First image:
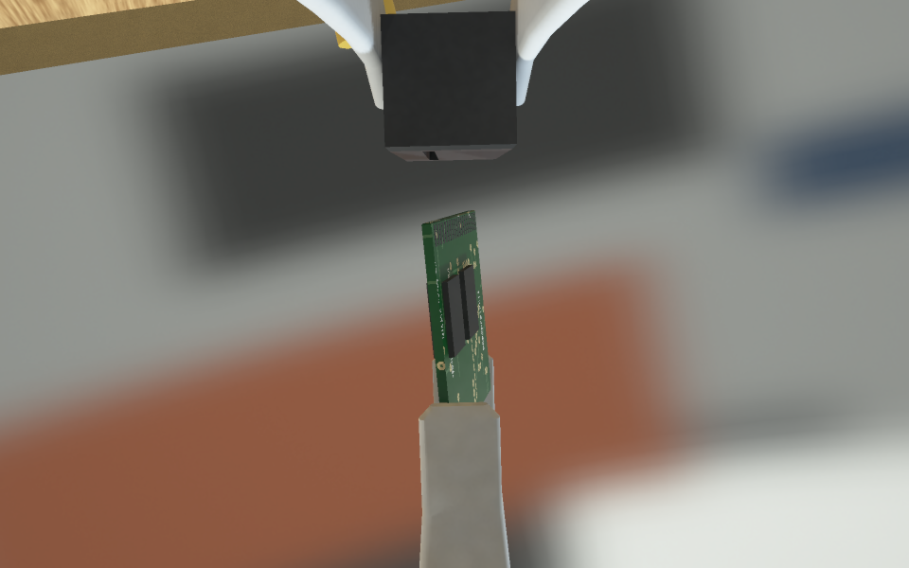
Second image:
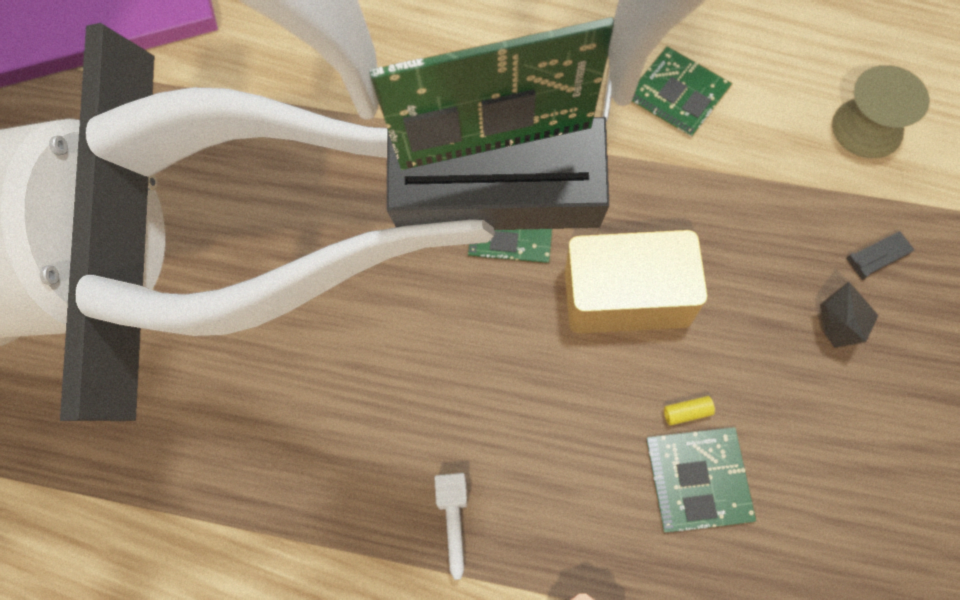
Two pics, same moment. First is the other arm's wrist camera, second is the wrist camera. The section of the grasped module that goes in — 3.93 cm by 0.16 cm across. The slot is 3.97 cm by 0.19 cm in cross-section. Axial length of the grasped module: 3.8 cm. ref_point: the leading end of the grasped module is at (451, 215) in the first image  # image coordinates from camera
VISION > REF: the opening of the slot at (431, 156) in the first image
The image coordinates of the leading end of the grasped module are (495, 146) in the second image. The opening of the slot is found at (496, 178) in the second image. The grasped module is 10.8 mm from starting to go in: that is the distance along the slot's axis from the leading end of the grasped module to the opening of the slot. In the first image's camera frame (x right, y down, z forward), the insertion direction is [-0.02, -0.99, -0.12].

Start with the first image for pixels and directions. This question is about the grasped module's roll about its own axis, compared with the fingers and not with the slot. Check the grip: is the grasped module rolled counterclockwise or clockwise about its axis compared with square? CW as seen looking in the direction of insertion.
counterclockwise
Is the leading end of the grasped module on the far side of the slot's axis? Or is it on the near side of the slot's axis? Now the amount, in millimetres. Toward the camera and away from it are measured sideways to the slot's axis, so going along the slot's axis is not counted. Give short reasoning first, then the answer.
The first image: leading end at (451, 215), slot at (431, 156)
The second image: leading end at (495, 146), slot at (496, 178)
Let g be the gap along the axis, d the offset away from the first image's camera, and s the offset to the right in the first image
s ≈ 3.4 mm
In the first image it looks 10.8 mm out along the axis: 1.0 g + 0.04 d = 10.8
In the second image it looks 0.2 mm across the axis (right is positive): 1.0 d + 0.05 s = 0.2
Solving: g = 10.8 mm, d = 0.0 mm
So: 0.0 mm
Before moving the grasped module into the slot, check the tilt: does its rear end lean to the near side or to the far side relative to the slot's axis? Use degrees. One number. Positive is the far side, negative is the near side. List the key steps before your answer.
If it were straight, the grasped module would be seen about 92° from end-on
It's seen about 92° from end-on
Its rear end leans 92 - 92 = 0°
So: 0
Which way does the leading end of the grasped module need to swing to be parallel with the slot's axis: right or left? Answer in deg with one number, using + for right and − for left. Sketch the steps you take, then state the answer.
Leading end at (451, 215)
30 mm back along its center line: (466, 375)
If it were straight, that would be at (455, 376)
The difference has a component of 11.3 px right
At about 5.33 px/mm, that's 11.3 / 5.33 = 2.1 mm
Its rear end leans asin(2.1 / 30) = 4° that way, so its leading end points left
So: 4
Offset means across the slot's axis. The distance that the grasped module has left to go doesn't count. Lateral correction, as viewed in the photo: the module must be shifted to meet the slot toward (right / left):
Left
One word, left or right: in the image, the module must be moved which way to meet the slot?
left
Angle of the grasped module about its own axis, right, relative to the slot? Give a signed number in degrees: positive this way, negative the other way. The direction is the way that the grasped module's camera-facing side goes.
-12
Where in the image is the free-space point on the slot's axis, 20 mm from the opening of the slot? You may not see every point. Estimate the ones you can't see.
(434, 266)
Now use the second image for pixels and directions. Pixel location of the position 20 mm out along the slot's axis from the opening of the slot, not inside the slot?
(494, 146)
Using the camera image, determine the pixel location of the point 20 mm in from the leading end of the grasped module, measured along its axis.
(494, 100)
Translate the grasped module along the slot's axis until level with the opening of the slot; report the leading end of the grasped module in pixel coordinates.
(496, 163)
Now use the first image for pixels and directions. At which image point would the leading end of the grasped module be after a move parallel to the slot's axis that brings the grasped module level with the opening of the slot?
(450, 155)
